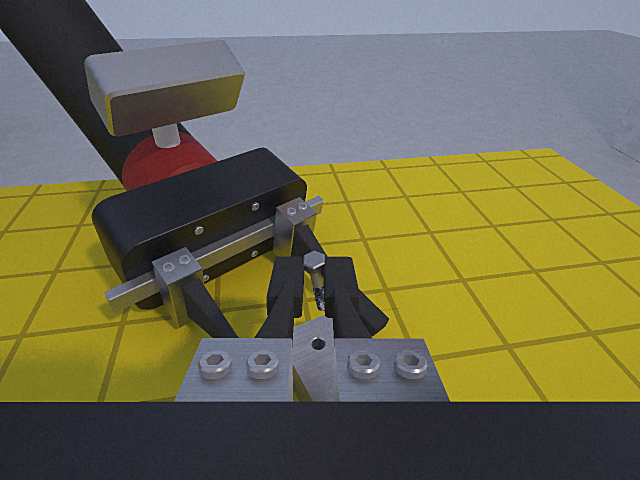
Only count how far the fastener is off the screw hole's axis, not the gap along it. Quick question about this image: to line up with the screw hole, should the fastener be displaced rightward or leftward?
It should be displaced leftward.
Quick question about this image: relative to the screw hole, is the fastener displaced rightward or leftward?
It's displaced rightward.
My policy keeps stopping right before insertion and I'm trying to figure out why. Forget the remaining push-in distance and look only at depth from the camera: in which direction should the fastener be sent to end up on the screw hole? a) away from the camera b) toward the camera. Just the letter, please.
b
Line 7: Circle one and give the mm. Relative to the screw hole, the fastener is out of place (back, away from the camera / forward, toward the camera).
Back, away from the camera, 1.7 mm
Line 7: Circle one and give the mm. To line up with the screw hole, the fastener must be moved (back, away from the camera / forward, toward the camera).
Forward, toward the camera, 1.7 mm
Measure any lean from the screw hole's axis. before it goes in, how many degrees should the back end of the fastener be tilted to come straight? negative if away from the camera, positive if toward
-8°
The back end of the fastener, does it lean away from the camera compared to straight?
No
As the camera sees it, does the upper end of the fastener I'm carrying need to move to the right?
Yes
